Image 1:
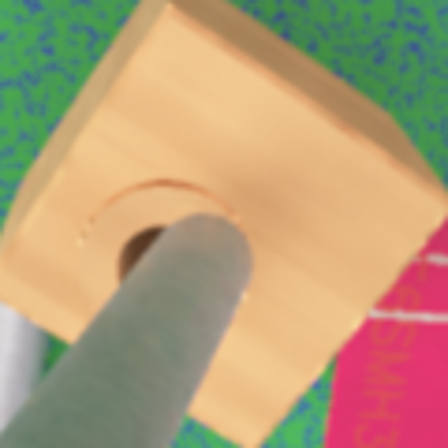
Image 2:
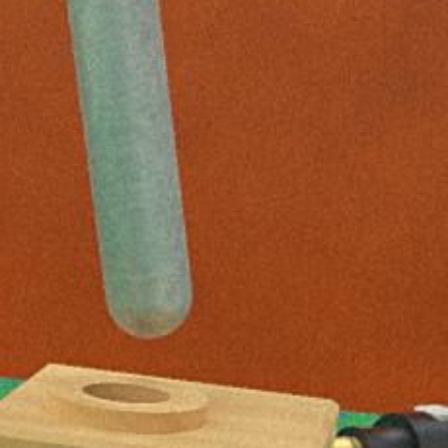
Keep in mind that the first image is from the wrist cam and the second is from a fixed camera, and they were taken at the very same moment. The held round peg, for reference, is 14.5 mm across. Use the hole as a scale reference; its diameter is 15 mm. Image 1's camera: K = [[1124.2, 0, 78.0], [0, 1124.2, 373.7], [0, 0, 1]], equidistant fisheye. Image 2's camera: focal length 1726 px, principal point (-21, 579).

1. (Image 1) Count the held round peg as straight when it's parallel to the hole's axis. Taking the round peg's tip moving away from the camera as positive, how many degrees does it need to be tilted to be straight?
-4.3°

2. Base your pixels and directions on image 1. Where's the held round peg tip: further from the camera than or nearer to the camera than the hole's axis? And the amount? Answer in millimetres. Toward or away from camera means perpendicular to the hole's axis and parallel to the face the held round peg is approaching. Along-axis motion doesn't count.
Nearer, 6.3 mm

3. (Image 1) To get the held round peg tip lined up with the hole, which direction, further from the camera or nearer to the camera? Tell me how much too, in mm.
Further, 6.3 mm

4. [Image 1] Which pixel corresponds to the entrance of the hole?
(164, 270)

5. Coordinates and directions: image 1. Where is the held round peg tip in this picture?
(211, 249)

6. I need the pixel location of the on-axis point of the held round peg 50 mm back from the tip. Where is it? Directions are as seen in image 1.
(126, 383)

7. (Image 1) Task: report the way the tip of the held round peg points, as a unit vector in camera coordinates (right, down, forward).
[0.29, -0.39, 0.88]

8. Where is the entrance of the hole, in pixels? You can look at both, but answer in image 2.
(126, 393)

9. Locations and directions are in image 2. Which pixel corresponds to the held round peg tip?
(154, 336)

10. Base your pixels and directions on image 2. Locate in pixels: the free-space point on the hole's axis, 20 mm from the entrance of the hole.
(138, 273)

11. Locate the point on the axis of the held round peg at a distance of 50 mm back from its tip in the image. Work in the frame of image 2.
(116, 32)

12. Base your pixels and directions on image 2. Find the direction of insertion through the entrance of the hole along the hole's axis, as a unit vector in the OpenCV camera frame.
[-0.07, 0.94, 0.32]

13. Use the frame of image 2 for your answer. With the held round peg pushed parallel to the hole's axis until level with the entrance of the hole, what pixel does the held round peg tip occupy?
(149, 384)

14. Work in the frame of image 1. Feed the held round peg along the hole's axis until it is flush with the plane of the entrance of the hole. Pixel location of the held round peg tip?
(209, 230)
